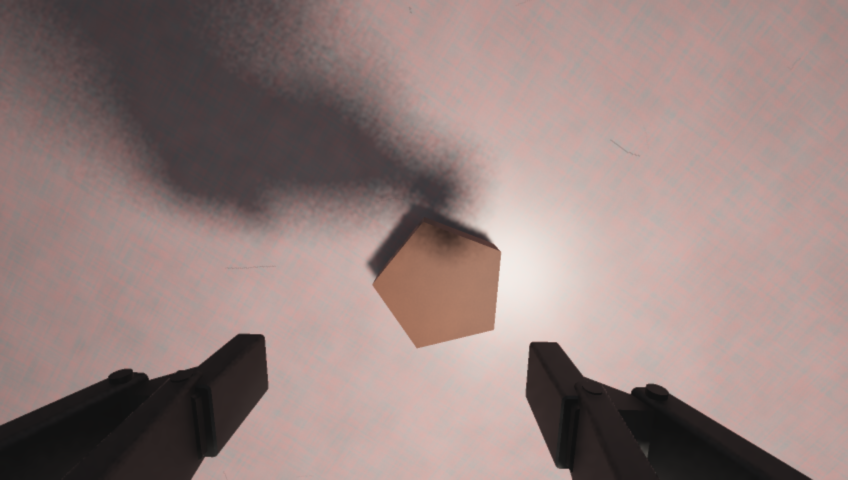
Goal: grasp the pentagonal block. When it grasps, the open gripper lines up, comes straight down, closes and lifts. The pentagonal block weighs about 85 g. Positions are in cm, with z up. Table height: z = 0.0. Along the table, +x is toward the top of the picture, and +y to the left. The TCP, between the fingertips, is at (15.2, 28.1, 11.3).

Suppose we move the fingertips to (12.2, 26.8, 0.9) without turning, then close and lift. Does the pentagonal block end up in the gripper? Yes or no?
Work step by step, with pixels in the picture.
Open fingertips: (369, 318) and (499, 322)
Their height above the table: 0.9 cm
Way in: clear.
The fingers overlap it by 1.4 cm from their tips.
Width at the pads: 5.8 cm
Once gripped, the pads press on it about 20° from head-on.
Weight: about 85 g
Center of mass: (440, 282), 2.7 cm horizontally from the middle of where it's gripped
The pads can hold that.
Answer: Yes
